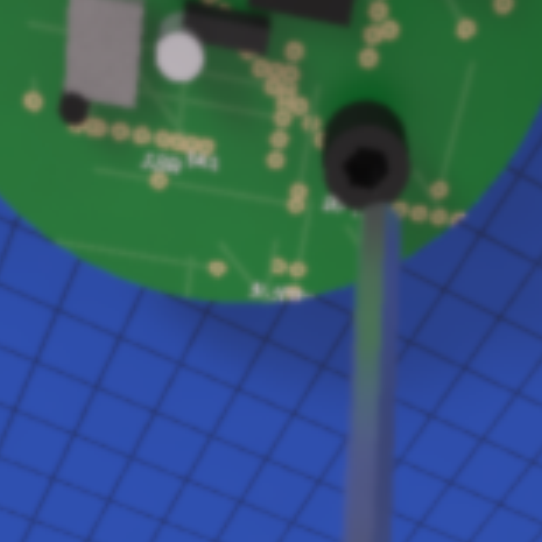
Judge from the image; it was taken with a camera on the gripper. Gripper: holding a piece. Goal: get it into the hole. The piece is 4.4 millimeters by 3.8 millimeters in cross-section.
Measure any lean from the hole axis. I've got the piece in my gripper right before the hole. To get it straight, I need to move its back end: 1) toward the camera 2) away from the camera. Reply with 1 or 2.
1
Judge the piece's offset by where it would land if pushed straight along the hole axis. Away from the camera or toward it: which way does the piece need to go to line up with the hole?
away
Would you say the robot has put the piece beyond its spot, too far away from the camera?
No
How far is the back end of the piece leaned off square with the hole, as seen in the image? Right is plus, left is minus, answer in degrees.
-5°
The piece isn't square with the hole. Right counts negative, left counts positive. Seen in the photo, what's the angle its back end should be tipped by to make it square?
-5°
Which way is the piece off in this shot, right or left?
It's off to the right.
